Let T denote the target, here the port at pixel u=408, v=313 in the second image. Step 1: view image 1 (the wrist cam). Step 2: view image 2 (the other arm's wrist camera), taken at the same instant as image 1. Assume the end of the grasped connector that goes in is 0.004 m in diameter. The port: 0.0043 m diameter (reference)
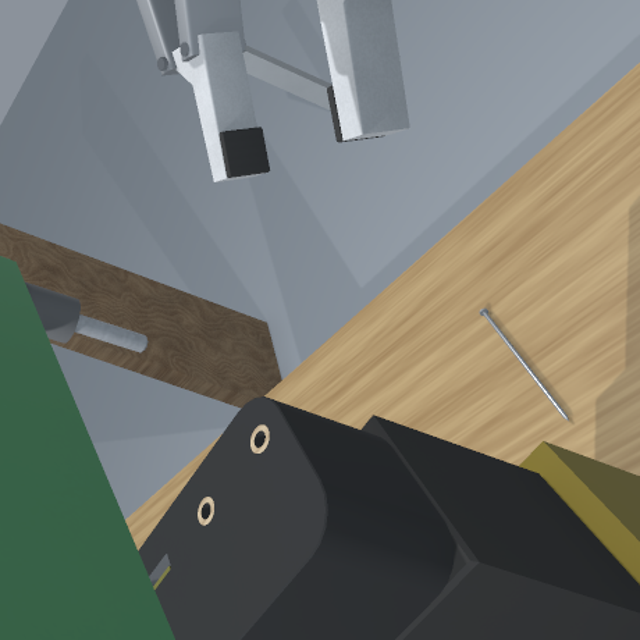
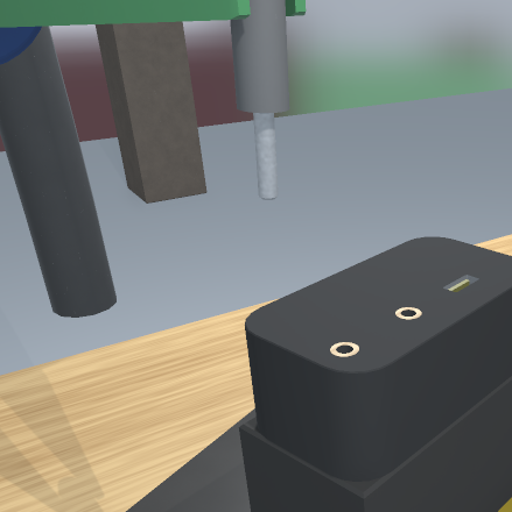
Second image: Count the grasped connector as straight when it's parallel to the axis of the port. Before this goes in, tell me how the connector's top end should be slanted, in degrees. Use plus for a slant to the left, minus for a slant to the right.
+2.1°

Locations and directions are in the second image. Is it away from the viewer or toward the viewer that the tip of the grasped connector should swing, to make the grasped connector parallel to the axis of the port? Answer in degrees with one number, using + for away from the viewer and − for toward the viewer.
1.0

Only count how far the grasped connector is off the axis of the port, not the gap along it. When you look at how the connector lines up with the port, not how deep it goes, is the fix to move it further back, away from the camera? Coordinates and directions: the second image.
Yes
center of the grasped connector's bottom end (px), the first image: (144, 344)
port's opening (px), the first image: (206, 510)
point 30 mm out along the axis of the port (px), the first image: (103, 479)
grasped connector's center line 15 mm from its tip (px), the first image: (82, 324)
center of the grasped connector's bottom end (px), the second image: (268, 198)
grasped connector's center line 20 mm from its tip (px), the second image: (262, 97)
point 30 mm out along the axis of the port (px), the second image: (408, 208)
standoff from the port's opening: 42.2 mm
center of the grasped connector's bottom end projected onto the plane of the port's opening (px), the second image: (285, 370)
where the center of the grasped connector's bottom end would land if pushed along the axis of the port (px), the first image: (303, 400)

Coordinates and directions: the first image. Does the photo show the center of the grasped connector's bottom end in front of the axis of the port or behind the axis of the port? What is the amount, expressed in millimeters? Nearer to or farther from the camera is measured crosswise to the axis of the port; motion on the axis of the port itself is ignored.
26.0 mm in front
